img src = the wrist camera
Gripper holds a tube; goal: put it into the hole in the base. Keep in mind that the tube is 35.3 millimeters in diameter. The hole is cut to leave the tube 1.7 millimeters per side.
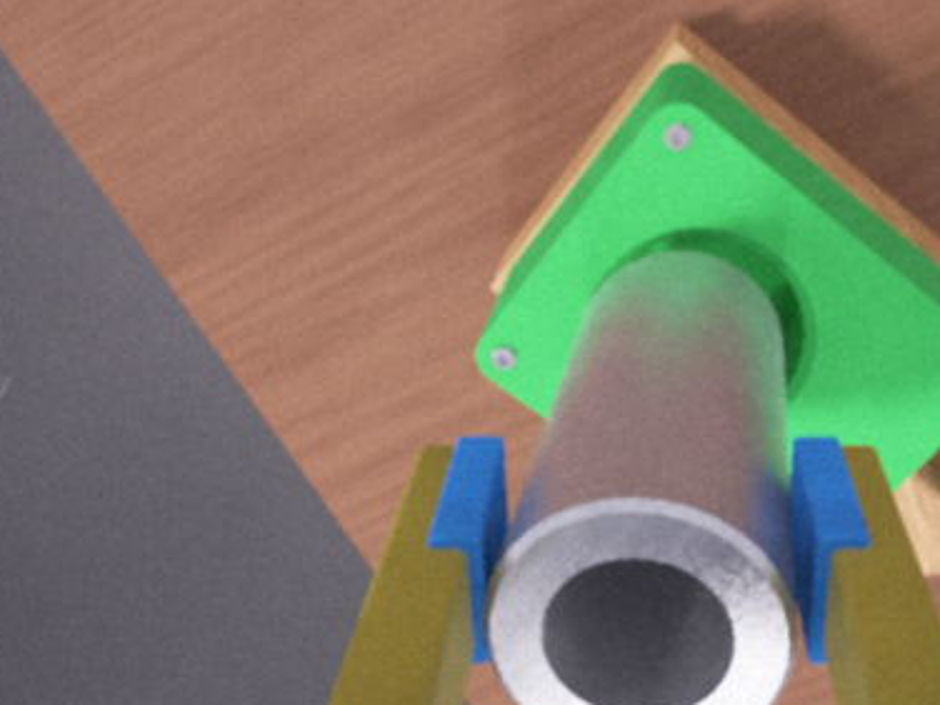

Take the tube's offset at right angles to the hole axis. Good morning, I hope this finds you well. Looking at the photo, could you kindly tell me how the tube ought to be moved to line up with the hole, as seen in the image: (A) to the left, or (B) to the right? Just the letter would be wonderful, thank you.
B
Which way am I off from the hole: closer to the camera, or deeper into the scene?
Closer to the camera.
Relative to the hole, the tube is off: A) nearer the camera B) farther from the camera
A
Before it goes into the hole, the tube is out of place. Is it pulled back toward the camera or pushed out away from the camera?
Pulled back
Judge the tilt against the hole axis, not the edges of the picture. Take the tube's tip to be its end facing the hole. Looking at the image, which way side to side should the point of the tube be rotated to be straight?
Left
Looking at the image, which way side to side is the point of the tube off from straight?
Right
